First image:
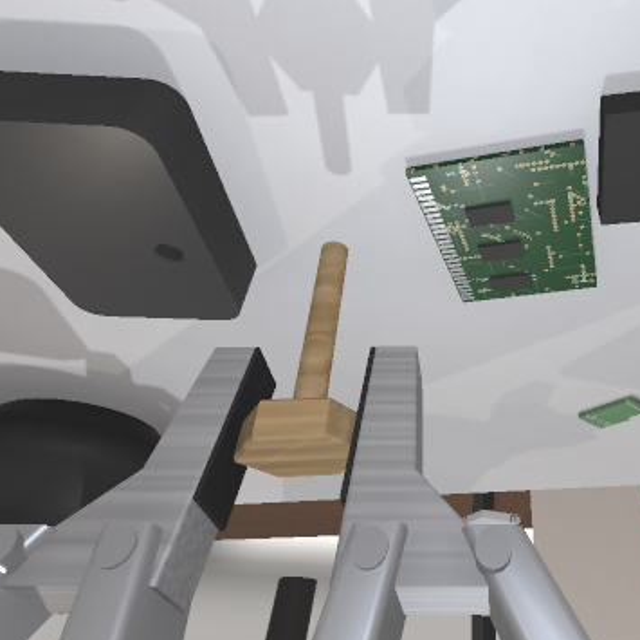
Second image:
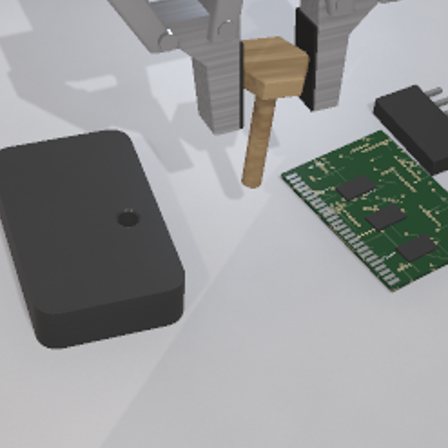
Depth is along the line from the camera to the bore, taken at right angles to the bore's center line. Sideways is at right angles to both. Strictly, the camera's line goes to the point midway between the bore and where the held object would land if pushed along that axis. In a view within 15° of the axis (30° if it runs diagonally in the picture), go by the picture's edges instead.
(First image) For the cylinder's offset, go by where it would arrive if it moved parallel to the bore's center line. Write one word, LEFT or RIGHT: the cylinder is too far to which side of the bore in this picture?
RIGHT

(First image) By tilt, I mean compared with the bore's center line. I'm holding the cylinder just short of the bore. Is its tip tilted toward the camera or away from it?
Away from the camera.

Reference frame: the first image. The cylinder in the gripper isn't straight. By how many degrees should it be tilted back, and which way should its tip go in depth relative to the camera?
3°, tip toward the camera

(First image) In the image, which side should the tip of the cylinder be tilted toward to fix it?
Right

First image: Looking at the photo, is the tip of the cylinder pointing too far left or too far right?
It's pointing too far left.

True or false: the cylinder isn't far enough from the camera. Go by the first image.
True
